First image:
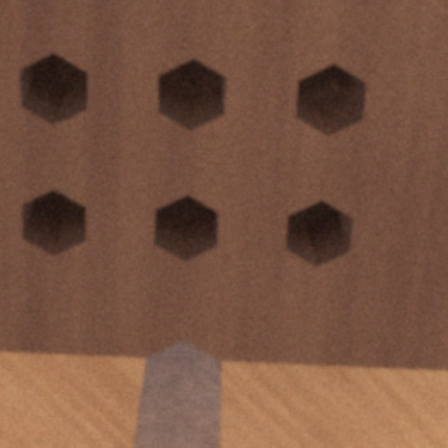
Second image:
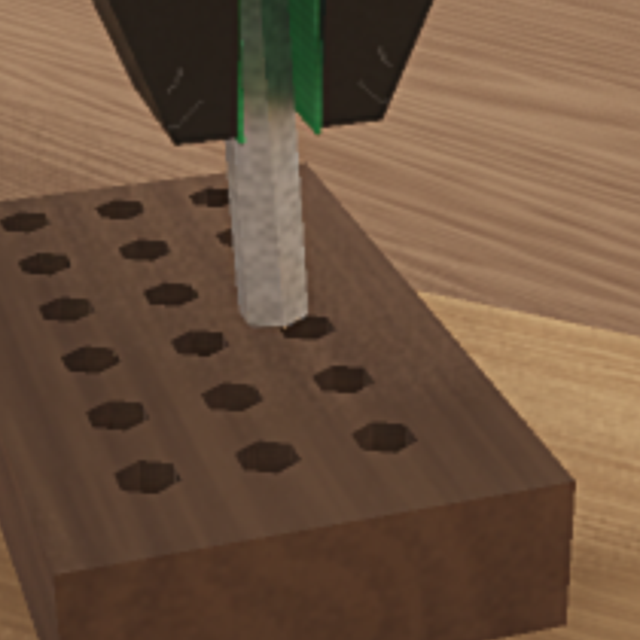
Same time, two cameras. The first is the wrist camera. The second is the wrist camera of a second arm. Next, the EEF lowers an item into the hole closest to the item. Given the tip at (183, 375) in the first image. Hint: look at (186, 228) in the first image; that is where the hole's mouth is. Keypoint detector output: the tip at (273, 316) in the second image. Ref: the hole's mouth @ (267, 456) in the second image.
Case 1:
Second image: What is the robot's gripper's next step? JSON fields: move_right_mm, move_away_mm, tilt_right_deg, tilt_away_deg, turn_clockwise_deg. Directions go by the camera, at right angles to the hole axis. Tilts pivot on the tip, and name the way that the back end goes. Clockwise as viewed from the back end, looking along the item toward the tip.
{"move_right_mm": -1.1, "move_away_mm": 3.8, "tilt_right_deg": 3, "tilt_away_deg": -1, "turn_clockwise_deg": 0}
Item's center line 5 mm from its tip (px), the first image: (180, 411)
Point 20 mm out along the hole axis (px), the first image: (184, 338)
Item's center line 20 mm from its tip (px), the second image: (260, 140)
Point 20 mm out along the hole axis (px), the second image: (263, 299)
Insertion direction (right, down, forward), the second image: [0.01, 0.86, 0.51]
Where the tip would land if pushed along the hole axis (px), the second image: (277, 473)
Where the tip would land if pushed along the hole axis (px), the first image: (185, 261)
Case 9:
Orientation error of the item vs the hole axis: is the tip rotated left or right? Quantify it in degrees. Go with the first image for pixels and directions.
2 degrees right
